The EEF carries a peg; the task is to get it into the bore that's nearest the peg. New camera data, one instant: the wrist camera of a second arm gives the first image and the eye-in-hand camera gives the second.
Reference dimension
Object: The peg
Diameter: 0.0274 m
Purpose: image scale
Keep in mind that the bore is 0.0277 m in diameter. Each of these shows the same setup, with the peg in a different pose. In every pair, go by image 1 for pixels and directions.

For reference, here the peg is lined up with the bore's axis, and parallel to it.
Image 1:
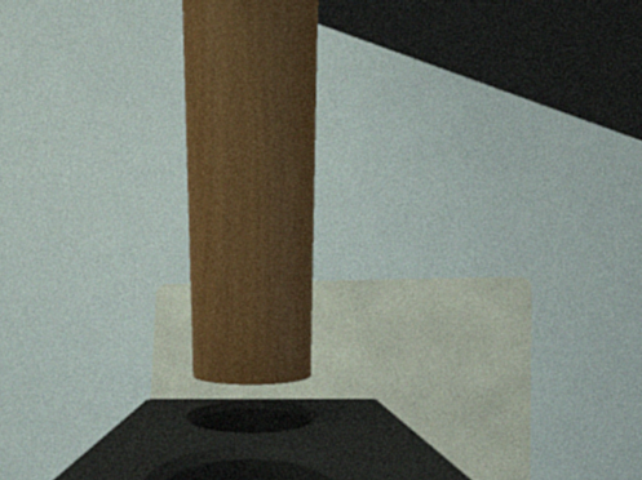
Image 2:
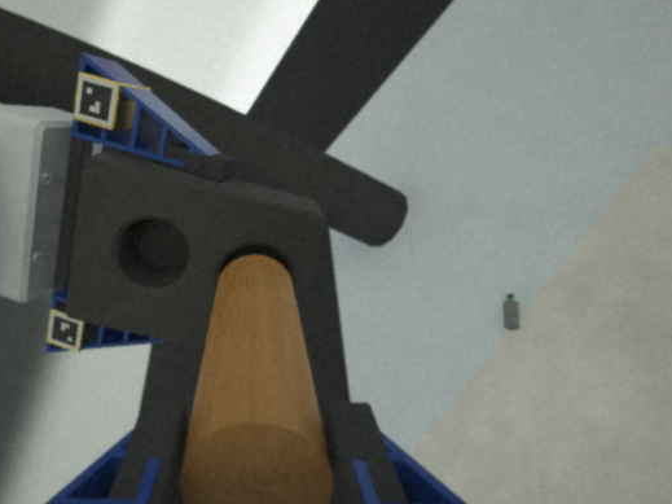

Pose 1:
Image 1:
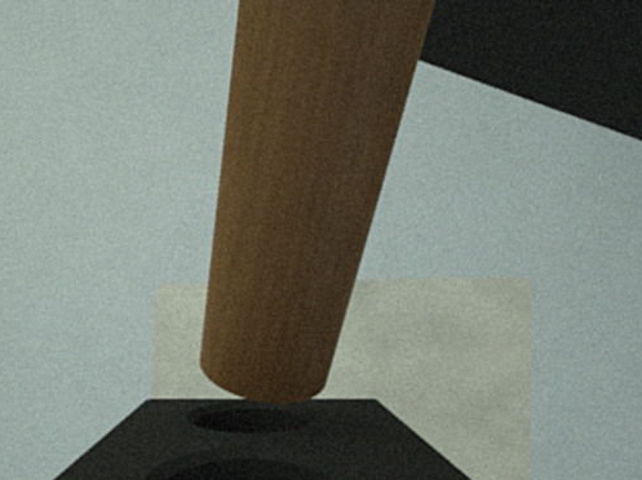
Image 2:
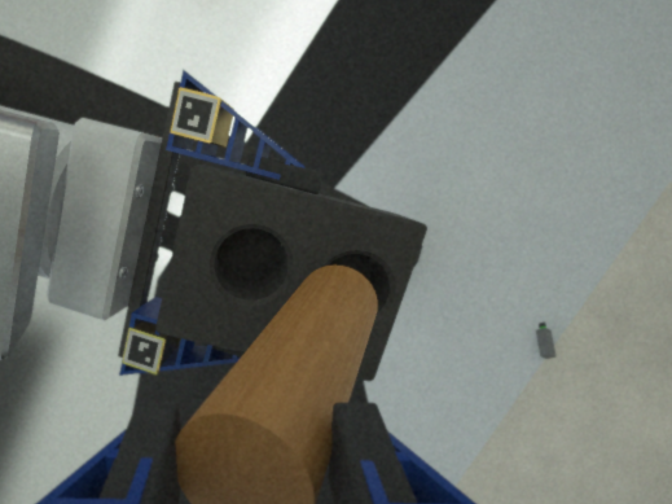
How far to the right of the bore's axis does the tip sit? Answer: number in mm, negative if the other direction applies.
+2.6

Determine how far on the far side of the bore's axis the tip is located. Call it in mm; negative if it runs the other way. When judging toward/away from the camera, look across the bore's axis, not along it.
-8.8

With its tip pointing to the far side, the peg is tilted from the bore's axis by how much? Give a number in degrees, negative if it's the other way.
+21.6

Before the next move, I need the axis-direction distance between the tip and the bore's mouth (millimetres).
12.7 mm

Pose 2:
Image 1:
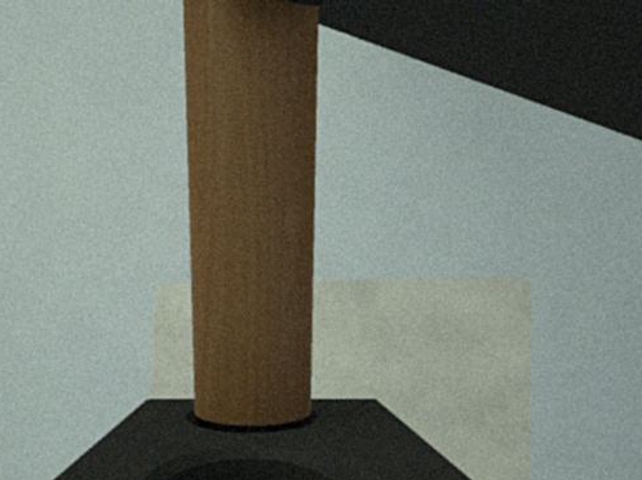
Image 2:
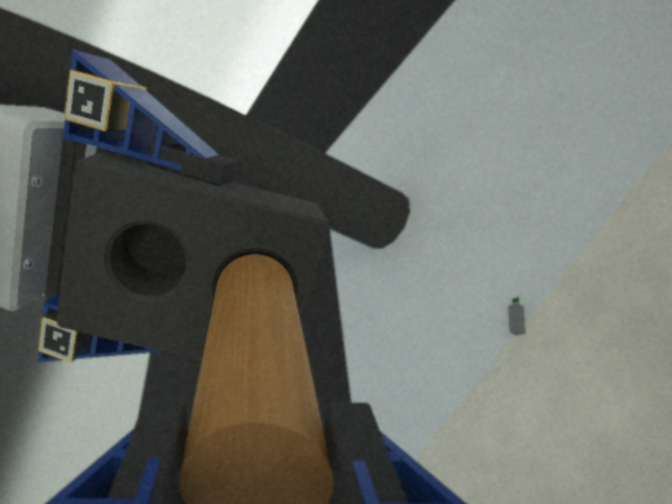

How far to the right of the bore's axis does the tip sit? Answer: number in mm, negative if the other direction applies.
+0.1

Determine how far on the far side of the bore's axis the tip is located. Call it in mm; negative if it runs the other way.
0.0

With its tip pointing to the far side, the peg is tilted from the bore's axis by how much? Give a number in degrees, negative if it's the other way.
0.0

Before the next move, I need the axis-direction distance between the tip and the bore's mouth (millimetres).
1.1 mm

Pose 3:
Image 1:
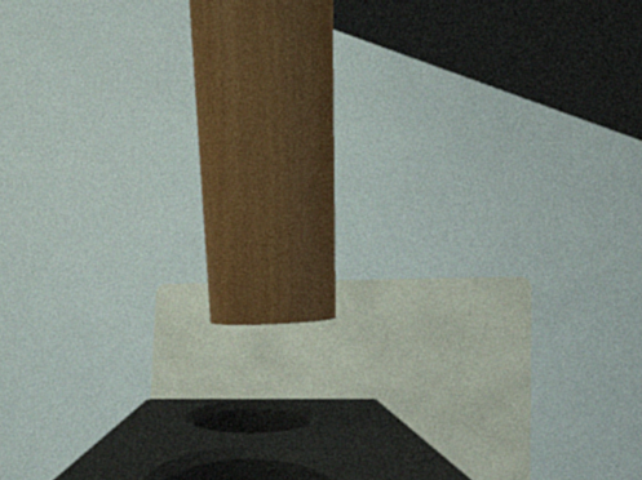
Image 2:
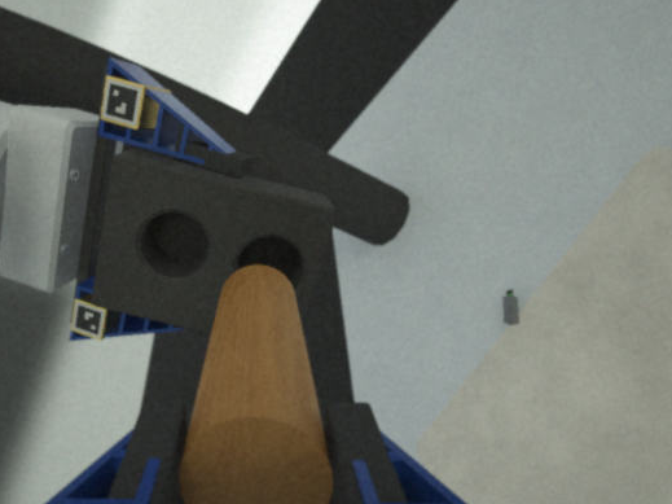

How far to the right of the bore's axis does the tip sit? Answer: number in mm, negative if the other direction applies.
+4.7

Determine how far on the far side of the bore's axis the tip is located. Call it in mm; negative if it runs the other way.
-4.1

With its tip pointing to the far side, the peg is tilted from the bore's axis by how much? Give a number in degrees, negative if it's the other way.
+1.4

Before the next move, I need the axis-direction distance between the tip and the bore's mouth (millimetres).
22.5 mm

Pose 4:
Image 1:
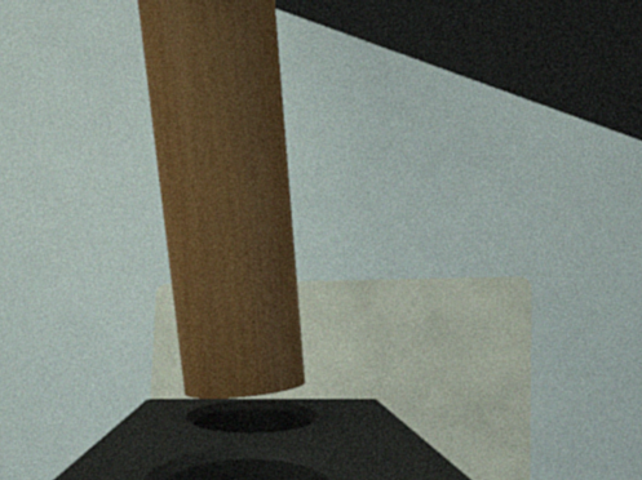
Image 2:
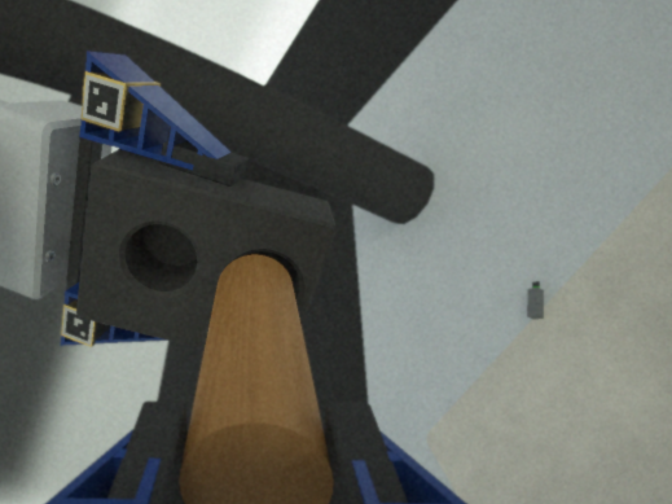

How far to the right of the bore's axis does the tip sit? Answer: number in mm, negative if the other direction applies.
-1.6

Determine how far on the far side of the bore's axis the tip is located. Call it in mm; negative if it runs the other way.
-3.1

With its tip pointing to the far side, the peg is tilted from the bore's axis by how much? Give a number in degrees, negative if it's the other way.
-2.0

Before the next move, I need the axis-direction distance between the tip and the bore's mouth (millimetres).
7.3 mm

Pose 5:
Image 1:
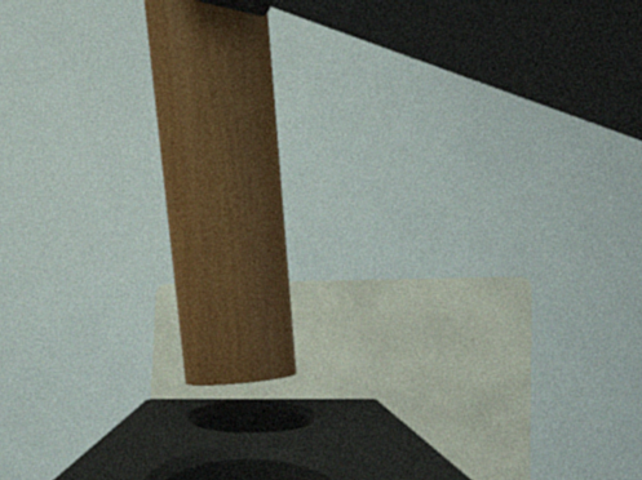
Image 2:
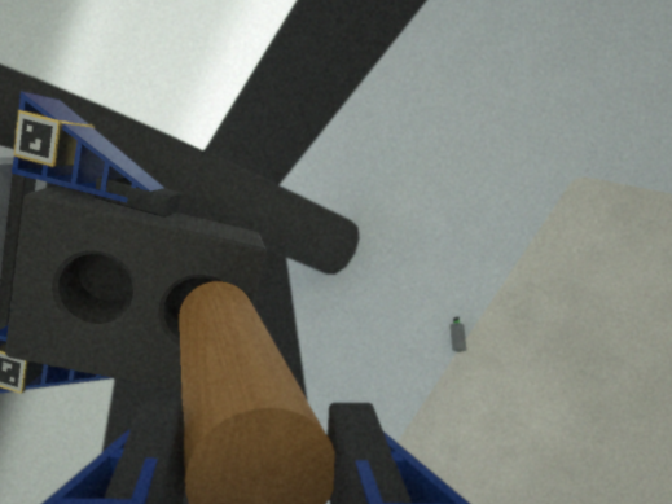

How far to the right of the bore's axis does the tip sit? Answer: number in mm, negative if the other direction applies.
-2.6

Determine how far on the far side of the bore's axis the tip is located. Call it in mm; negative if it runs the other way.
+6.1

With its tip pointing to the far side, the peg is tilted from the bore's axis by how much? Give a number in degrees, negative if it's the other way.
-4.0

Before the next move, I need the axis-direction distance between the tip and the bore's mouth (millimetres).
7.9 mm
